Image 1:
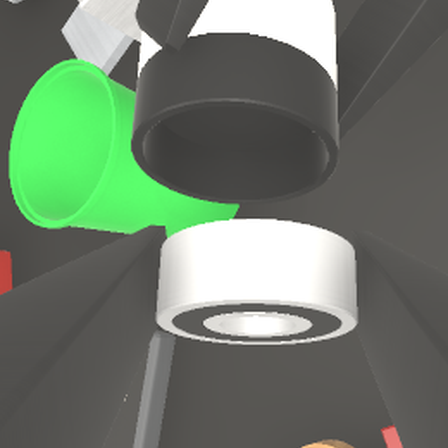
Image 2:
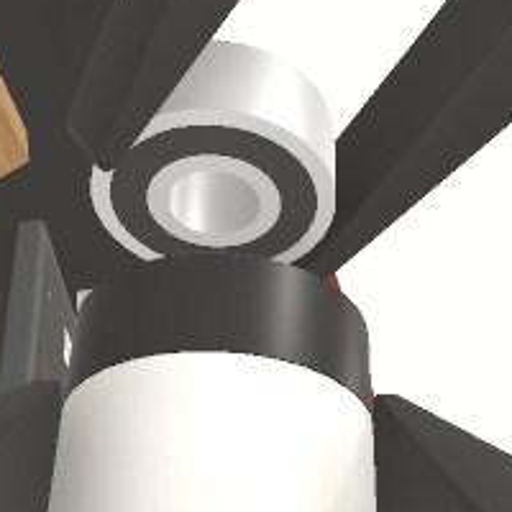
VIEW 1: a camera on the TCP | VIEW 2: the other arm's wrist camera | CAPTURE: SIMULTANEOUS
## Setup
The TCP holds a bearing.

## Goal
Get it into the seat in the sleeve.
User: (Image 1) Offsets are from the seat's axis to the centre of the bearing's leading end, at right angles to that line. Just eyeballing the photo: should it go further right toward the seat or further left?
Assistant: It should go further left.

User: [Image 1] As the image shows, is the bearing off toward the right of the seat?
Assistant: Yes

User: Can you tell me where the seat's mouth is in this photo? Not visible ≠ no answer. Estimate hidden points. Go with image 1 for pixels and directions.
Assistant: (236, 161)

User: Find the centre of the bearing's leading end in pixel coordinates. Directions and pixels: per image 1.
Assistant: (259, 257)

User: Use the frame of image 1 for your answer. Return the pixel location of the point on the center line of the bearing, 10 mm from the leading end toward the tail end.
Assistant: (258, 303)

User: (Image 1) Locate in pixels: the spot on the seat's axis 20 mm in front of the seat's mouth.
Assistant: (234, 244)

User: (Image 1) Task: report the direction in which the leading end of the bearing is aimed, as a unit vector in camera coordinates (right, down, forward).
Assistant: [0.00, -0.95, 0.31]

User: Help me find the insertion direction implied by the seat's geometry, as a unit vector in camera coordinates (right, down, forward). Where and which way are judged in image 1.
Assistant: [0.00, -0.95, 0.31]

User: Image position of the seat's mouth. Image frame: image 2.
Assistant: (222, 342)

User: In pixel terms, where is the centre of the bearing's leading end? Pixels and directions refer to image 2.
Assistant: (214, 204)

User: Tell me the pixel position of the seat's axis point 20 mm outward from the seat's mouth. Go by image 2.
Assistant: (227, 242)

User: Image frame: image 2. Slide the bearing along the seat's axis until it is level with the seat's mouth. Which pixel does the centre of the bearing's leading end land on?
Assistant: (207, 323)

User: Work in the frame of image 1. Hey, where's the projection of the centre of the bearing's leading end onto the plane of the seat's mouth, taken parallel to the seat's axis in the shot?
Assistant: (261, 158)

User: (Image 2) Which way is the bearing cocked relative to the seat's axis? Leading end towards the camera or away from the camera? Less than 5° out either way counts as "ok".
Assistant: ok
